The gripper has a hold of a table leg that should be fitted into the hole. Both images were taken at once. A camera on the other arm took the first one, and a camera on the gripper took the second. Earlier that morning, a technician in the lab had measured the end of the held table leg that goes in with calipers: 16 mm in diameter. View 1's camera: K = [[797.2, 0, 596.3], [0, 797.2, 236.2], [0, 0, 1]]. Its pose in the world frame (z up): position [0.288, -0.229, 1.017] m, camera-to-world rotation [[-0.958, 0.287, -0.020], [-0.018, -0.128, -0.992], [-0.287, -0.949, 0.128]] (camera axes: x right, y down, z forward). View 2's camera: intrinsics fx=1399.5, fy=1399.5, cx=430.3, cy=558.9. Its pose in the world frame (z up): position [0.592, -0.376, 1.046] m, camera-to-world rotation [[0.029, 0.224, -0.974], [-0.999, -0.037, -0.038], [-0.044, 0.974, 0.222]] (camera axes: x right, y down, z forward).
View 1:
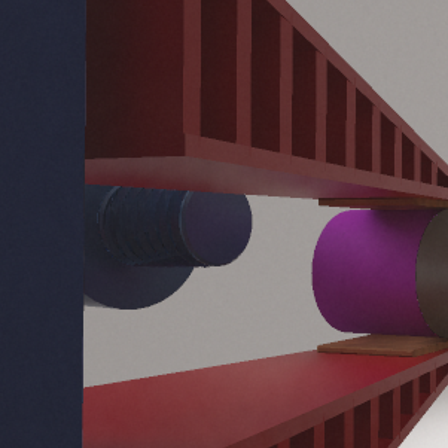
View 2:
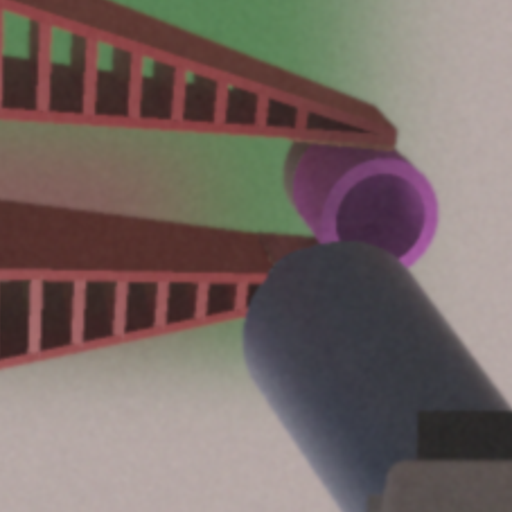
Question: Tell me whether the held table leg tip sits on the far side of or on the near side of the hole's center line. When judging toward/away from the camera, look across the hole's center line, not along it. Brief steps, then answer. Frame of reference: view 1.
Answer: View 1: tip at (220, 221), hole at (352, 271)
View 2: tip at (305, 290), hole at (380, 220)
Let g be the gap along the axis, d the offset away from view 1's camera, and s the offset downward in view 1
s ≈ -8.6 mm
In view 1 it looks 21.7 mm out along the axis: 0.8 g - 0.6 d - 0.02 s = 21.7
In view 2 it looks -0.3 mm out along the axis: 0.44 g + 0.68 d - 0.59 s = -0.3
Solving: g = 14.1 mm, d = -17.0 mm
So: near side
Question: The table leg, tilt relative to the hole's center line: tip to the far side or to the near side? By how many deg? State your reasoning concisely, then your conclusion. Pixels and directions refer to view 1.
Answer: Tip at (220, 221)
20 mm back along its center line: (132, 222)
If it were straight, that would be at (132, 221)
The difference has a component of 0.0 px to the near side
At about 4.98 px/mm, that's 0.0 / 4.98 = 0.0 mm
Its back end leans asin(0.0 / 20) = 0° that way
So: 0°
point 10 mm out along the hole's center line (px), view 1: (308, 270)
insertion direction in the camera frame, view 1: [0.94, 0.00, -0.34]
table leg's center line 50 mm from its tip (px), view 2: (395, 416)
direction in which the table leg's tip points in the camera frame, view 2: [-0.33, -0.51, 0.79]
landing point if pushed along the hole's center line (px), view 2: (285, 261)
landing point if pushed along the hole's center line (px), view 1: (288, 220)
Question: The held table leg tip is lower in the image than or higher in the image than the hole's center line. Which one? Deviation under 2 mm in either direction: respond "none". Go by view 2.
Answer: lower
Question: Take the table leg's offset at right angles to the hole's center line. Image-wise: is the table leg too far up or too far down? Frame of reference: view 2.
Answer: Too far down
